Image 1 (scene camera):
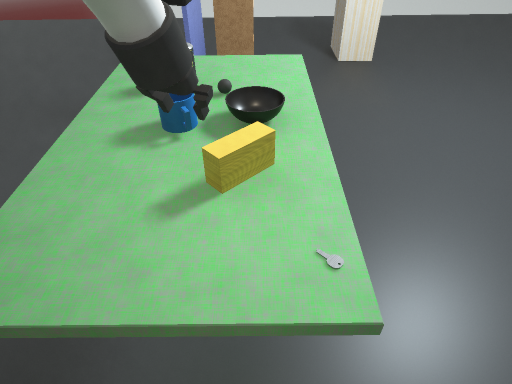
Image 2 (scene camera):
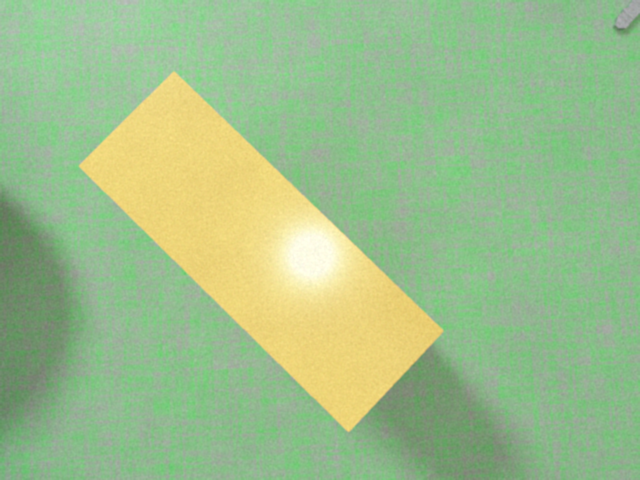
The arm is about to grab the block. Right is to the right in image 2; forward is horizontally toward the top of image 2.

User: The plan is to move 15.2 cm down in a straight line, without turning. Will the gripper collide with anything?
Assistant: No
